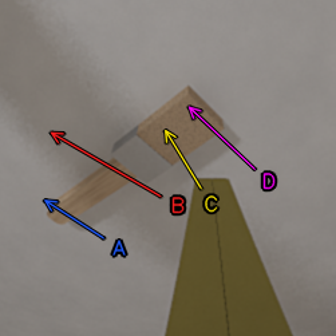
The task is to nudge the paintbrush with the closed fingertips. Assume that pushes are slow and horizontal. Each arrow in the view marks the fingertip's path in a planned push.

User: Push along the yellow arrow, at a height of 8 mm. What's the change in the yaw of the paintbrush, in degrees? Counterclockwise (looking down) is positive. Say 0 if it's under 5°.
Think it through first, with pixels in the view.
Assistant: The push goes from (201, 188) to (165, 130).
In the view, it goes mostly up.
The center of mass is at (128, 165).
The push's line passes right of the center of mass.
Pushing up, right of the center of mass, turns it counterclockwise.
Answer: 18
